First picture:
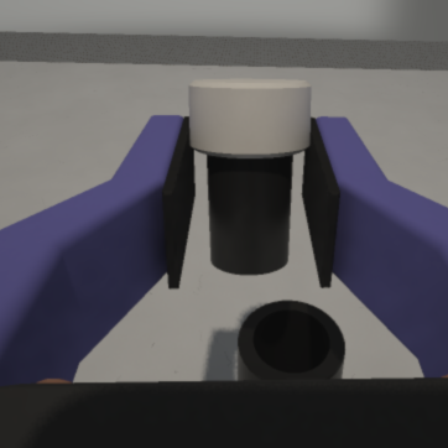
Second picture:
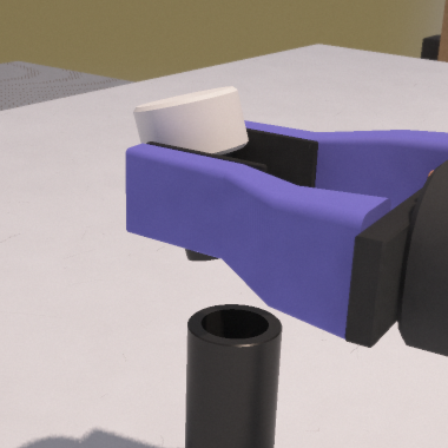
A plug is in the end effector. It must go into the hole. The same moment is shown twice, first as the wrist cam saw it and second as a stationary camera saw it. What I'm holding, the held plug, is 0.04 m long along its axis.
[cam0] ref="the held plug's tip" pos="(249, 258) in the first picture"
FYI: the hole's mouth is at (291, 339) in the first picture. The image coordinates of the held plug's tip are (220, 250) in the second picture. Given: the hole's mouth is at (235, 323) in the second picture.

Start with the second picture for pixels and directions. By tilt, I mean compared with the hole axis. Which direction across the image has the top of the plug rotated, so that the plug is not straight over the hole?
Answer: Left
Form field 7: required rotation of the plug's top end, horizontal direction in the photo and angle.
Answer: Right, 14.8°
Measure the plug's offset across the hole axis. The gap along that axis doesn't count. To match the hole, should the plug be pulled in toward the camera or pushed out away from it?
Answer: Pushed out
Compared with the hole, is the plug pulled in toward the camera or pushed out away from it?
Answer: Pulled in
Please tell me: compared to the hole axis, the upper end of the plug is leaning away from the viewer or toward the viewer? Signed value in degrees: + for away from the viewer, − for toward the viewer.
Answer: +8.1
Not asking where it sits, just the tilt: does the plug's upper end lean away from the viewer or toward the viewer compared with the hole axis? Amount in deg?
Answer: Away, 8.1°
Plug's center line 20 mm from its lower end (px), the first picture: (249, 171)
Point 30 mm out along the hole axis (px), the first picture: (297, 241)
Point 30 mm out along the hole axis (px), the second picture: (239, 223)
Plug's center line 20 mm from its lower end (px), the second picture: (203, 176)
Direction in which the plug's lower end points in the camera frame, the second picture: [0.20, 0.94, 0.27]
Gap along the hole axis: 25.8 mm
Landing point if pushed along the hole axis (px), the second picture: (217, 338)
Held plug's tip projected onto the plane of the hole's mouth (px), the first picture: (248, 341)
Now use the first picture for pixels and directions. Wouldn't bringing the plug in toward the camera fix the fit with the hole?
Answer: No
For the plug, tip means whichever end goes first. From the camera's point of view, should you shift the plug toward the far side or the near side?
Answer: The far side
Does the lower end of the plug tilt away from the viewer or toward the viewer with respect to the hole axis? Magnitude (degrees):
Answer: Toward, 16.7°
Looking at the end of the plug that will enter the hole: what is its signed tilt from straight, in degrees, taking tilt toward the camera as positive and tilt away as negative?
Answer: 16.7°
